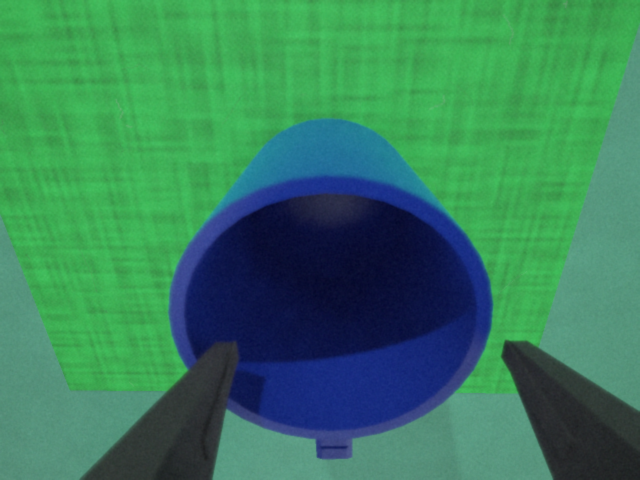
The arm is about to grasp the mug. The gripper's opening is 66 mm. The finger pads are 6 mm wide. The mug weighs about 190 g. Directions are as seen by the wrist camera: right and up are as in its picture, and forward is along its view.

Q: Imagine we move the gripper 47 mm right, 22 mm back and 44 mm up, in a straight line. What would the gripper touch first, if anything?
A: The mug

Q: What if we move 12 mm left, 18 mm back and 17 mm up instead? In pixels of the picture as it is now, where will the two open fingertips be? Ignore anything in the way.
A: [159, 290] and [487, 286]

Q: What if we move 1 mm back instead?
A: [237, 350] and [503, 348]
